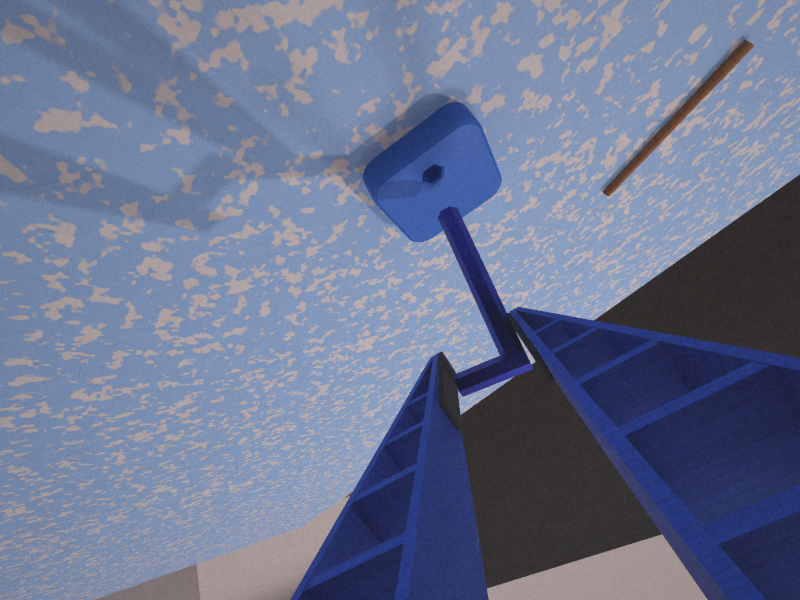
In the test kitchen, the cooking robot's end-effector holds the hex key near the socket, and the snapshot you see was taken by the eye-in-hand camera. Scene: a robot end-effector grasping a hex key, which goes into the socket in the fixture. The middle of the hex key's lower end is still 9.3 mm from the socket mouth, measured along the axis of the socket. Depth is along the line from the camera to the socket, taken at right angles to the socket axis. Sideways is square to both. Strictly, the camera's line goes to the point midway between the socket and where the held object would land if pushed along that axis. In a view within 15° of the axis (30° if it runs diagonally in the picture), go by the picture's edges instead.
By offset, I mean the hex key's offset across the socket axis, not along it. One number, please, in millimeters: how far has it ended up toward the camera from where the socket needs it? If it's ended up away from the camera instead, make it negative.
-7 mm

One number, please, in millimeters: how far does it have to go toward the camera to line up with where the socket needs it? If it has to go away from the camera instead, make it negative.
+7 mm

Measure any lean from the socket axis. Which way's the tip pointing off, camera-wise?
Toward the camera.

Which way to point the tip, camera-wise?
Away from the camera.

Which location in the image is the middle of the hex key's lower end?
[446, 211]

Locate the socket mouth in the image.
[433, 175]

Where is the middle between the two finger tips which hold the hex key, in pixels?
[479, 343]

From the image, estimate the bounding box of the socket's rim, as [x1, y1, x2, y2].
[423, 165, 442, 184]

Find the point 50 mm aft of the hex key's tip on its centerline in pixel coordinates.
[515, 360]

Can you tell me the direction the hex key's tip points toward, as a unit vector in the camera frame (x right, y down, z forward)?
[-0.35, -0.89, 0.29]

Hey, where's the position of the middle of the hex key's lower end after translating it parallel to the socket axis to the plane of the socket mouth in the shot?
[434, 192]
